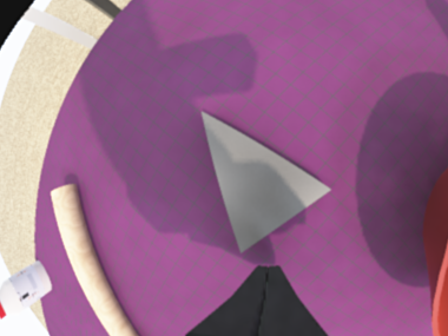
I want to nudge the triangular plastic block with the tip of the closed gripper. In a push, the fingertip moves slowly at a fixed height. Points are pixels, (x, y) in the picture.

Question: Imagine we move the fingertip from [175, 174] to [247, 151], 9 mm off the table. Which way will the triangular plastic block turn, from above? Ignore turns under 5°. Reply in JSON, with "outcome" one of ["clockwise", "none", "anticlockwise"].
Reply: {"outcome": "clockwise"}
